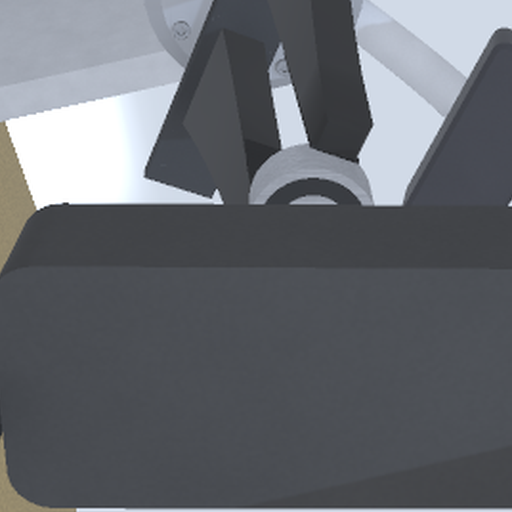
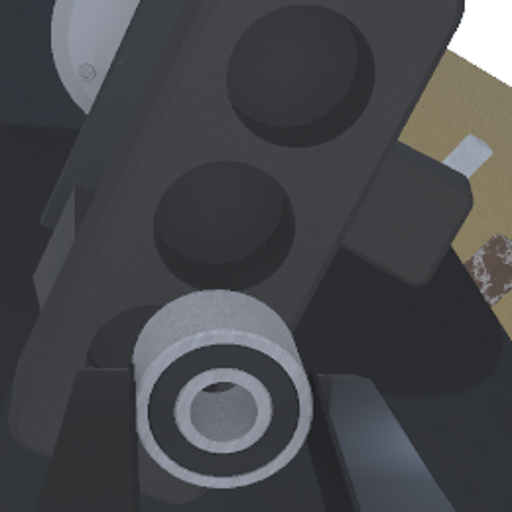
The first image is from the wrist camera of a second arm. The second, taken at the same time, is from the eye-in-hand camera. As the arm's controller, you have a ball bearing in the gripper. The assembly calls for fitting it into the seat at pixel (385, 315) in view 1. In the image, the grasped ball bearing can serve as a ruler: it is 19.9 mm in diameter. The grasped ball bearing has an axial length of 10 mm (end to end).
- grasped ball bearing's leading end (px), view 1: [312, 227]
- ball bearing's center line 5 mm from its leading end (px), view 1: [311, 212]
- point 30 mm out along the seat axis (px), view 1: [364, 205]
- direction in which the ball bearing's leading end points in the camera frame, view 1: [0.01, 0.34, -0.94]
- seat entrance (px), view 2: [224, 228]
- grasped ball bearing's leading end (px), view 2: [214, 365]
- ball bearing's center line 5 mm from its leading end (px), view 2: [219, 388]
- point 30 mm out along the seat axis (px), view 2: [256, 336]
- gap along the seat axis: 23 mm
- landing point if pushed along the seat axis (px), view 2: [197, 278]
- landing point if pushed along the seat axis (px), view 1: [319, 316]
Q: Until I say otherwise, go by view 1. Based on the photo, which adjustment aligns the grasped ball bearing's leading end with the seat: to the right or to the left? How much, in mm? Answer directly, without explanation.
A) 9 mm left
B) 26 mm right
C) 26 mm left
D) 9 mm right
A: D
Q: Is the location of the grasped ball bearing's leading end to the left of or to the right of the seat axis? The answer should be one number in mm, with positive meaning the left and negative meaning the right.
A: 9
